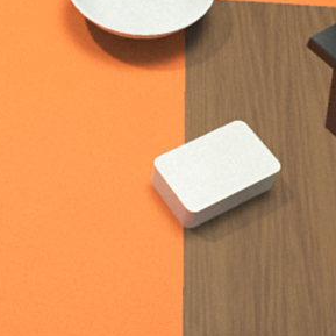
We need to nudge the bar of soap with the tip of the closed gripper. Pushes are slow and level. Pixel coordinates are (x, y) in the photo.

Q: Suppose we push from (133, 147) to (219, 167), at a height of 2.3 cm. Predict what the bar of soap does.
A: It slides, and turns counterclockwise by about 10° (seen from above).
